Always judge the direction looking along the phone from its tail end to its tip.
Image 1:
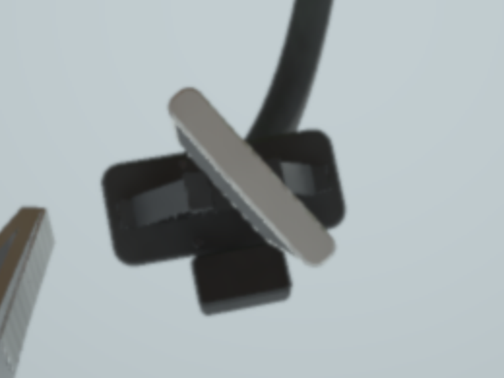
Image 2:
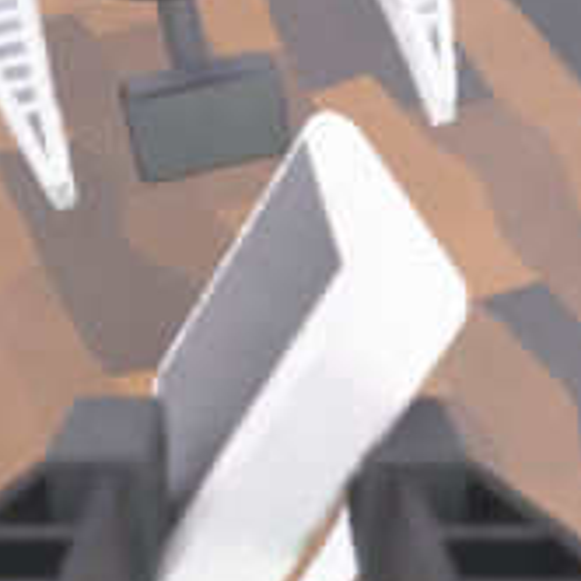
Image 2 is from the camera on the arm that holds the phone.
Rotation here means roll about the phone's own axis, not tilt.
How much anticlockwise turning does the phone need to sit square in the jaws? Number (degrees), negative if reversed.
31
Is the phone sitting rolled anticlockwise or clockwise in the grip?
Clockwise
